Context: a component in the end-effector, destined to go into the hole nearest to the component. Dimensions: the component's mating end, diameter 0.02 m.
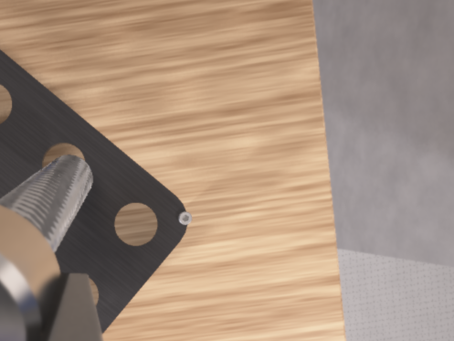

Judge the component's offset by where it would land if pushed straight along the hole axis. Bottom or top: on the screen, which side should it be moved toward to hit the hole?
top

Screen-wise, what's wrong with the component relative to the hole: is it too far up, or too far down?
It's too far down on the screen.

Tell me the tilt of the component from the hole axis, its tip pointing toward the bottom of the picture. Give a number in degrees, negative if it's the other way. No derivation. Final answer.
-16

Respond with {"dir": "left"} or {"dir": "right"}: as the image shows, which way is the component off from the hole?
{"dir": "right"}

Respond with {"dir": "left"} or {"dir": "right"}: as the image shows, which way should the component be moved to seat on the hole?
{"dir": "left"}

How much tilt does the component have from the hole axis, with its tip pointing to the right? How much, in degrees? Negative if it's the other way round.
1

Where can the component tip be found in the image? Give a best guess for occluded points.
x=70, y=177

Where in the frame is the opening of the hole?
x=63, y=164

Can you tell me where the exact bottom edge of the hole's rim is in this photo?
x=63, y=186

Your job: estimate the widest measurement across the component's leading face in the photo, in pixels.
43

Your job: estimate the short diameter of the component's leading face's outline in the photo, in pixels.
40

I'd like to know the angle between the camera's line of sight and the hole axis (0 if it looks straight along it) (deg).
12

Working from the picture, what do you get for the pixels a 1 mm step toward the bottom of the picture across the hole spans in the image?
2.1

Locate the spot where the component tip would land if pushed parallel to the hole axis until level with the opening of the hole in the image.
x=76, y=181
